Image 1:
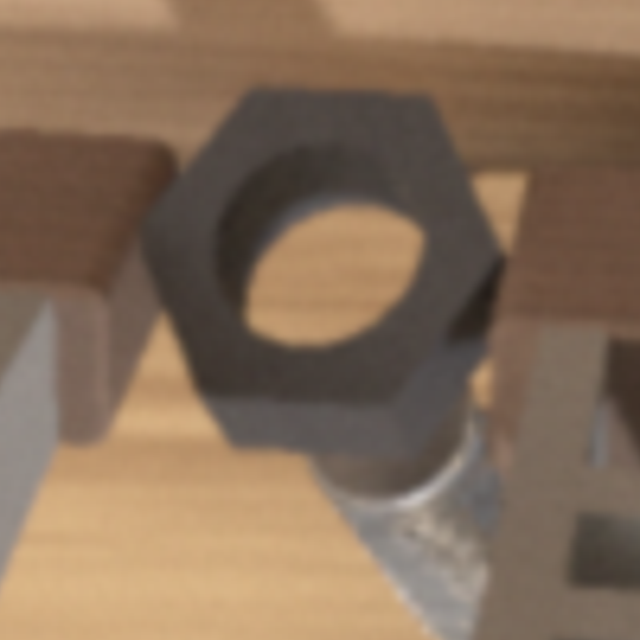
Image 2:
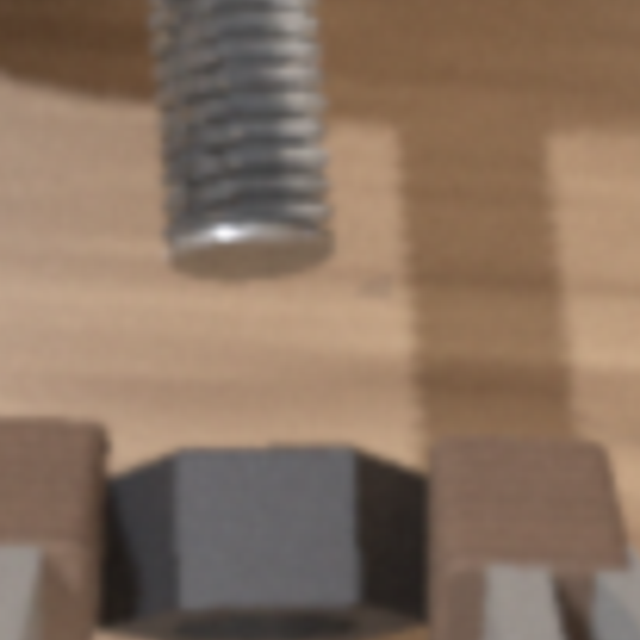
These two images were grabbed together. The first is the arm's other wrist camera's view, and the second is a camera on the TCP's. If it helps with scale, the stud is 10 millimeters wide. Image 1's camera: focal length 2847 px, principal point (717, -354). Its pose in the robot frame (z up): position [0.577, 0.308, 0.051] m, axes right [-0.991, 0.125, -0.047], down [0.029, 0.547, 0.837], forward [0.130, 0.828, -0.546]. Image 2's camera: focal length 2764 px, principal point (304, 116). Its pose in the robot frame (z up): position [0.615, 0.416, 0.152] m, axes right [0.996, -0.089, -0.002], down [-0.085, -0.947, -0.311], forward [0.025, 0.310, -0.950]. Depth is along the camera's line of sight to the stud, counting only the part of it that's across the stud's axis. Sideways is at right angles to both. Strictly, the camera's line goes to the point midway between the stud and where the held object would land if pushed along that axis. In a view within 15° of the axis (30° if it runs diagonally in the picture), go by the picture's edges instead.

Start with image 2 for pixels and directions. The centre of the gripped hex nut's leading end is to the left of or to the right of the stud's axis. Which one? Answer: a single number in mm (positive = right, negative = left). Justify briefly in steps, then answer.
Leading end at (263, 474), stud at (250, 260)
Gap along the axis ≈ 11.7 mm
Pushed straight on, it lands at (250, 271)
Its miss has a component of 0.9 px left
Scale that way ≈ 17.69 px/mm
Offset = 0.9 / 17.69 = 0.1 mm
Final answer: -0.1

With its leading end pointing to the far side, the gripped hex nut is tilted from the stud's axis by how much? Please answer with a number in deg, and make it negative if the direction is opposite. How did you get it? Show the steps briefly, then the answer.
If it were straight, the gripped hex nut would be seen about 79° from end-on
It's seen about 79° from end-on
Its back end leans 79 - 79 = 0°
Final answer: 0

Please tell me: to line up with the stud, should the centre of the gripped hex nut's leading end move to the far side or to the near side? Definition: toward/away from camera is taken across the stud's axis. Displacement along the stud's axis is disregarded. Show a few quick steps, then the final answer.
Image 2: leading end at (263, 474), stud at (250, 260)
Image 1: leading end at (347, 301), stud at (386, 419)
Let g be the gap along the axis, d the offset away from image 2's camera, and s the offset to the right in image 2
s ≈ -0.1 mm
In image 2 it looks 11.9 mm out along the axis: 0.97 g + 0.26 d = 11.9
In image 1 it looks 6.1 mm out along the axis: 0.37 g + 0.74 d + 0.56 s = 6.1
Solving: g = 11.6 mm, d = 2.5 mm
Final answer: Near side
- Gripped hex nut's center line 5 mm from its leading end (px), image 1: (329, 266)
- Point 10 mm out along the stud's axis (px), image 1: (347, 356)
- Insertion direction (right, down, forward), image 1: [0.10, 0.55, 0.83]
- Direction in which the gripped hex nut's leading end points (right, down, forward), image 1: [0.06, 0.54, 0.84]
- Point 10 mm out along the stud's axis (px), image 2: (262, 435)
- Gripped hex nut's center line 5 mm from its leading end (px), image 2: (265, 564)
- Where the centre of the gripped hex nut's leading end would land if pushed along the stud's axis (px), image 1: (392, 377)

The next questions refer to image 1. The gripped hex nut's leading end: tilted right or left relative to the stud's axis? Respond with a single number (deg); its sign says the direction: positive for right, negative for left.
-2
